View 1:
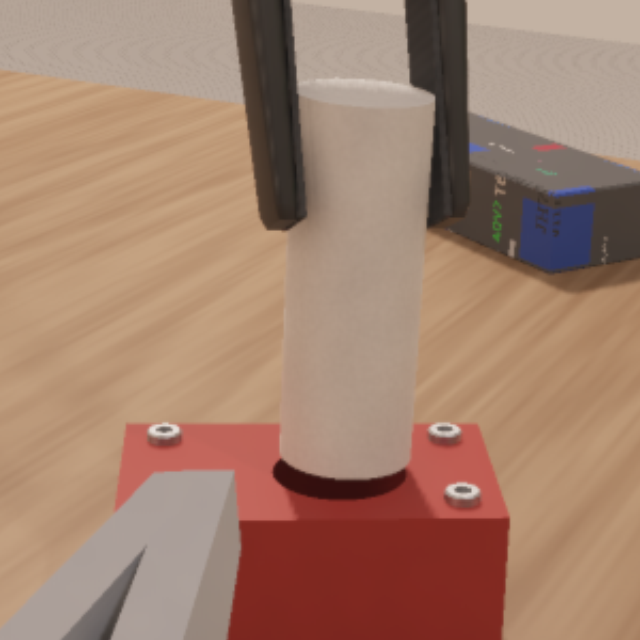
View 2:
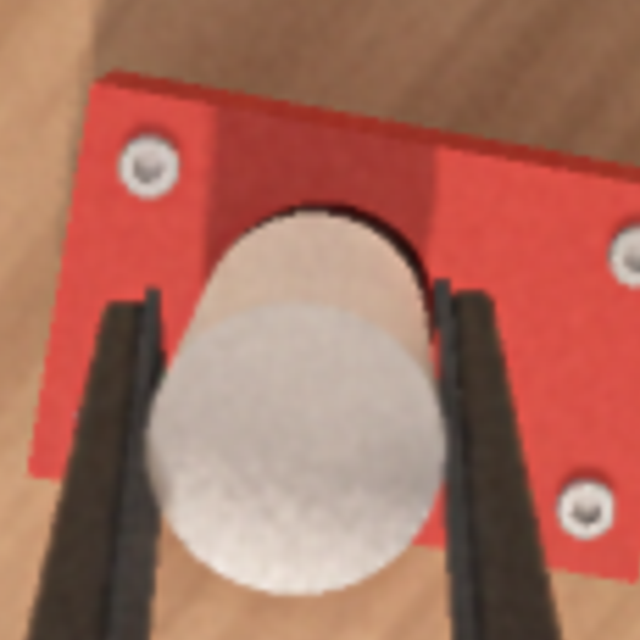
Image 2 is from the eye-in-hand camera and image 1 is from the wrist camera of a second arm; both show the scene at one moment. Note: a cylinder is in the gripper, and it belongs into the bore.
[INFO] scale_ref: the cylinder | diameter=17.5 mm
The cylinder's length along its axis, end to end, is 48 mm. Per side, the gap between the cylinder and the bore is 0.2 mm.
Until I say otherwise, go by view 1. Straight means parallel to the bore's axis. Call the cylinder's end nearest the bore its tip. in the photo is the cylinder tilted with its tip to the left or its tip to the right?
left
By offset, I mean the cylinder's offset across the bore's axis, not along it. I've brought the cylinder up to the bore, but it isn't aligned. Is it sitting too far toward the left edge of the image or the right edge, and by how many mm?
The right edge, 1 mm
